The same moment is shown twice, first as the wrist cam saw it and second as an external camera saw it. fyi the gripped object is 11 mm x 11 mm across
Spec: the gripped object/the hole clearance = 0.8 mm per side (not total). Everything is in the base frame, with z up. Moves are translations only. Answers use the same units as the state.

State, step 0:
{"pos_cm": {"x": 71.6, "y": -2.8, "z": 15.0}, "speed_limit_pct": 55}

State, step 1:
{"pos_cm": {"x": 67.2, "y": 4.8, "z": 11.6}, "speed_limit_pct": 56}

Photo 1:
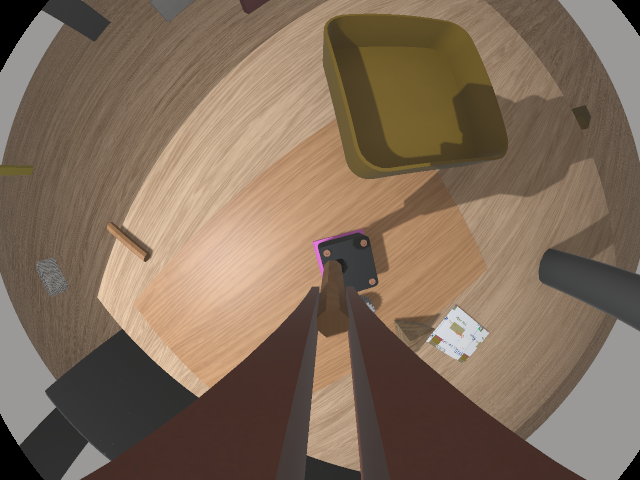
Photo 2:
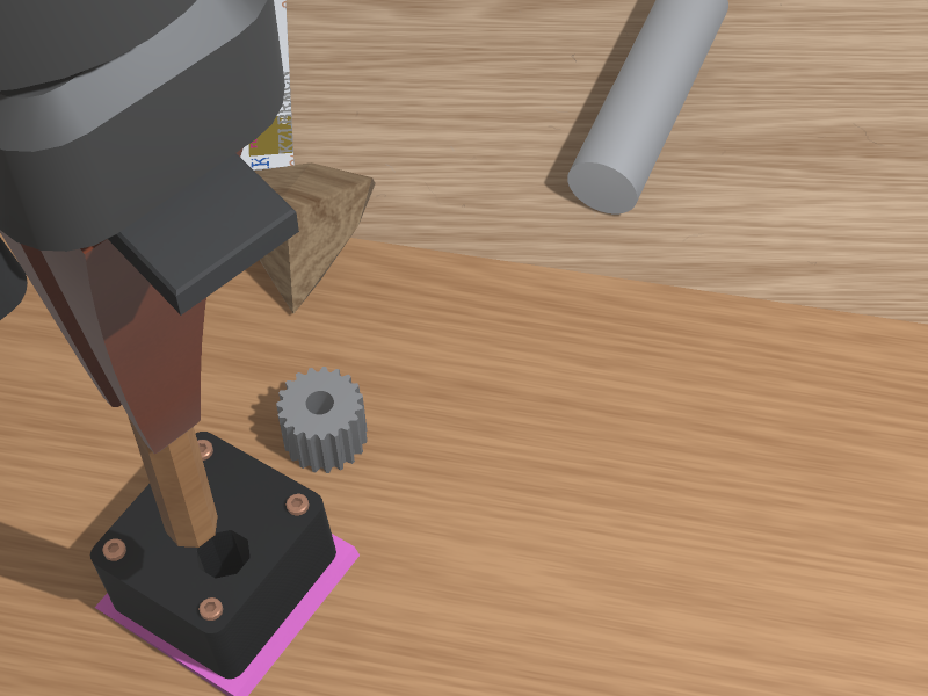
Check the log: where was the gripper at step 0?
{"x": 71.6, "y": -2.8, "z": 15.0}
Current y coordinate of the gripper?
4.8
